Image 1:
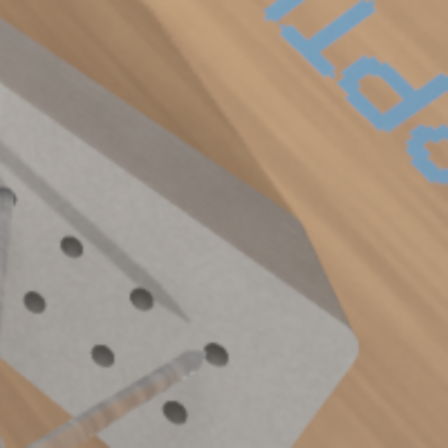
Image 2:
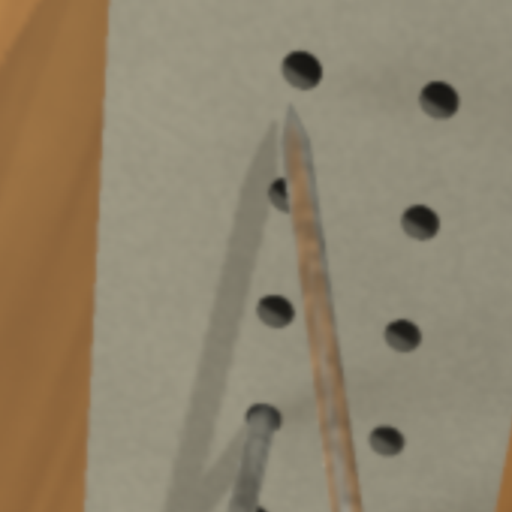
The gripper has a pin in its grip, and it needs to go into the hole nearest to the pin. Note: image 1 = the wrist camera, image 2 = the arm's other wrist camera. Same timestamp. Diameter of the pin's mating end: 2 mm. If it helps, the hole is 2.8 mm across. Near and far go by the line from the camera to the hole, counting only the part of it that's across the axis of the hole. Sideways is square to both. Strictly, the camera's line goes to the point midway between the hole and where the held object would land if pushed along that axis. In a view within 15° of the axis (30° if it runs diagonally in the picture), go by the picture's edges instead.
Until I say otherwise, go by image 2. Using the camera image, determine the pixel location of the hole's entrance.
[302, 70]
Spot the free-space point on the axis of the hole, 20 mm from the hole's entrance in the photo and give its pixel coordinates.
[265, 197]
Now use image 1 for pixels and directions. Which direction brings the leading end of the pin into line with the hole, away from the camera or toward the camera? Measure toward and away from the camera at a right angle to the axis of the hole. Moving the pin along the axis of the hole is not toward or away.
away
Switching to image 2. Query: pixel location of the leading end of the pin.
[290, 105]
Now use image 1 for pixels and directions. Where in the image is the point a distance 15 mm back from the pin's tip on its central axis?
[136, 394]
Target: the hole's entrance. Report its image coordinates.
[215, 354]
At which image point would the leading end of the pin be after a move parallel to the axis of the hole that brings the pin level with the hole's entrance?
[203, 341]
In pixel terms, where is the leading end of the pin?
[205, 351]
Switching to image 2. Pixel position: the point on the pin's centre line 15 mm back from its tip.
[317, 299]
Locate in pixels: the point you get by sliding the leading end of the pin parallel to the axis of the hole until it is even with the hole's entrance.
[293, 93]
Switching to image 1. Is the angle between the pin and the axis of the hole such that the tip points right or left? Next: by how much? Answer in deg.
right, 33°
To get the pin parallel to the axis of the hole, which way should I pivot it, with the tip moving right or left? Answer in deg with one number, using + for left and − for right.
33
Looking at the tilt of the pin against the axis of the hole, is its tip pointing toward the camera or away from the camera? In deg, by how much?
away, 9°
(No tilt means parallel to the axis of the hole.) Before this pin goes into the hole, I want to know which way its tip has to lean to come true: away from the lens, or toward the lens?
Toward the lens
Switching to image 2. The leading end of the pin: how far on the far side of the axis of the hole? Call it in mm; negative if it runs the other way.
1.8
